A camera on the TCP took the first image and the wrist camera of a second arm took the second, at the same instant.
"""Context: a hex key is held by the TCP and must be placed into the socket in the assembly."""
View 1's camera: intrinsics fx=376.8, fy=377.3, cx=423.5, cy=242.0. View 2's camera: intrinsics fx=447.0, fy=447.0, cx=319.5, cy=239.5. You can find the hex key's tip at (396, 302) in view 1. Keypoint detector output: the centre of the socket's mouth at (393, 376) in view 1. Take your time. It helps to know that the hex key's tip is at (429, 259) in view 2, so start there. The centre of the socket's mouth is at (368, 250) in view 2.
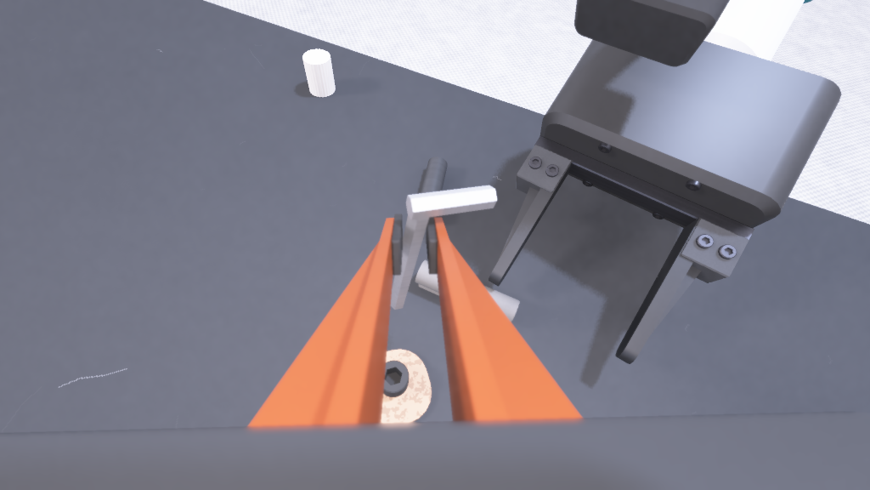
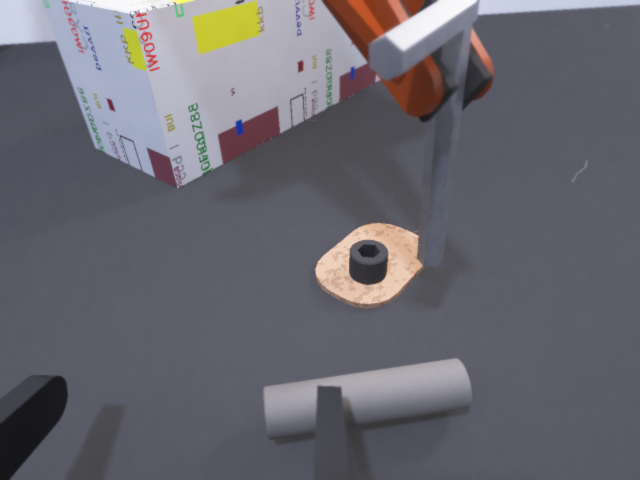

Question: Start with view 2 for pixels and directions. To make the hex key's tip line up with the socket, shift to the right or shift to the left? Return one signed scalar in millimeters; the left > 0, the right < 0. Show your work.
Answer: Tip at (429, 259), socket at (368, 250)
Gap along the axis ≈ 13.8 mm
Pushed straight in, it lands at (423, 297)
Its miss has a component of 58.9 px to the right
Scale that way ≈ 3.45 px/mm
Offset = 58.9 / 3.45 = 17.1 mm
Answer: 17.1
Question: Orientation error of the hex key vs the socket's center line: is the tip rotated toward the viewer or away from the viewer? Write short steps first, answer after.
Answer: If it were straight, the hex key would be seen about 50° from end-on
It's seen about 44° from end-on
Its tail end leans 50 - 44 = 6° toward the viewer, so its tip points away from the viewer
Answer: Away
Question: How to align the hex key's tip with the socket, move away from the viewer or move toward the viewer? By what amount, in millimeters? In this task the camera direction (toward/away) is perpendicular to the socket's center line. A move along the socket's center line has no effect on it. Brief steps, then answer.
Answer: View 2: tip at (429, 259), socket at (368, 250)
View 1: tip at (396, 302), socket at (393, 376)
Let g be the gap along the axis, d the offset away from view 2's camera, and s the offset to the right in view 2
s ≈ 17.1 mm
In view 2 it looks -1.4 mm out along the axis: 0.77 g + 0.64 d - 0.05 s = -1.4
In view 1 it looks 26.8 mm out along the axis: 0.23 g - 0.63 d + 0.74 s = 26.8
Solving: g = 13.8 mm, d = -17.4 mm
Answer: 17.4 mm away
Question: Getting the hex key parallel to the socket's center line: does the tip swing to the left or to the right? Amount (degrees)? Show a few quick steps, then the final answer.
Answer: Tip at (429, 259)
50 mm back along its center line: (448, 67)
If it were straight, that would be at (464, 58)
The difference has a component of 16.2 px to the left
At about 5.61 px/mm, that's 16.2 / 5.61 = 2.9 mm
Its tail end leans asin(2.9 / 50) = 3° that way, so its tip points to the right
Answer: 3° left
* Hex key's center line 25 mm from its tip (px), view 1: (404, 270)
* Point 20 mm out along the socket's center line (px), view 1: (392, 361)
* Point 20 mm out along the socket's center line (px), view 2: (372, 196)
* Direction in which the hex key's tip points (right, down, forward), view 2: [0.10, 0.72, 0.68]
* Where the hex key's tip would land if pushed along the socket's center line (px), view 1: (396, 316)
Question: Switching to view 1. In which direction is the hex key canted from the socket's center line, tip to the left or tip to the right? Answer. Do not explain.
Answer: Left
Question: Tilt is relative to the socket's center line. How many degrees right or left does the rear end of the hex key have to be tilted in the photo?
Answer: 6° left.
